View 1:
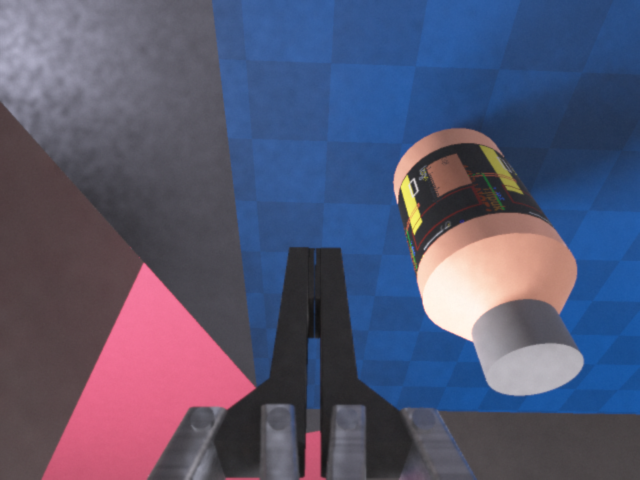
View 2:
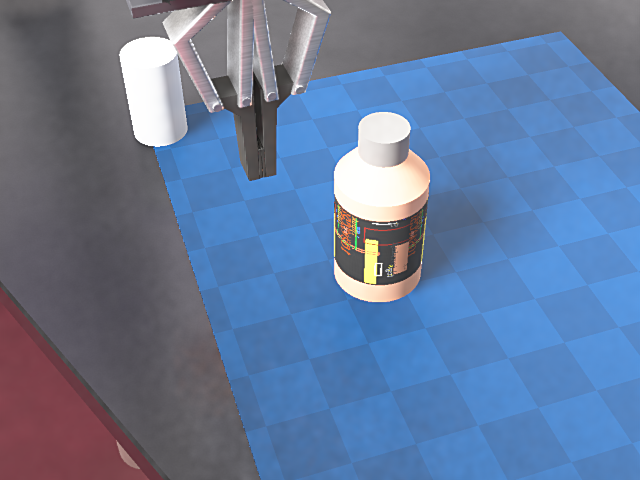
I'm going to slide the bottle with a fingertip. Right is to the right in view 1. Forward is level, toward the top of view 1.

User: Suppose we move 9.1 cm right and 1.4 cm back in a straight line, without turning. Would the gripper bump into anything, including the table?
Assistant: Yes.
